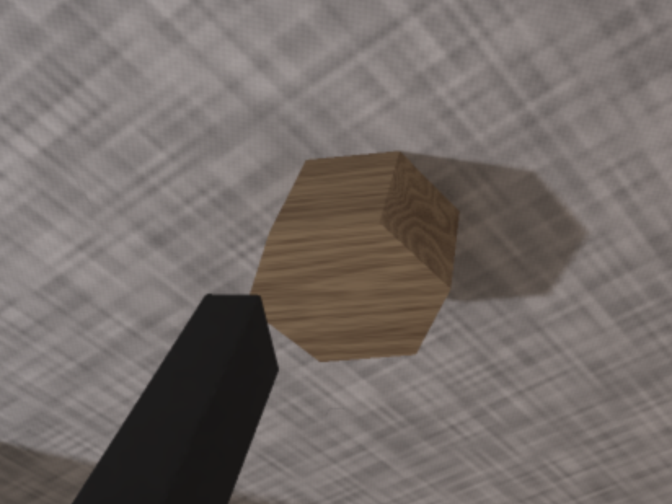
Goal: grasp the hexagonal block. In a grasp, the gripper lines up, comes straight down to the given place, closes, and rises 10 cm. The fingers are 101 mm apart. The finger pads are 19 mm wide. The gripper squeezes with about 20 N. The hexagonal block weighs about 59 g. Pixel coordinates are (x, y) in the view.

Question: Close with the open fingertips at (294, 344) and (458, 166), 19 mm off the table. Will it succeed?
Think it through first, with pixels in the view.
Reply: Way in: clear.
The fingers overlap it by 19 mm from their tips.
Width at the pads: 60 mm
Once gripped, the pads press on it about 5° from head-on.
Weight: about 59 g
Center of mass: (360, 255), 4 mm horizontally from the middle of where it's gripped
The pads can hold that.
Answer: Yes
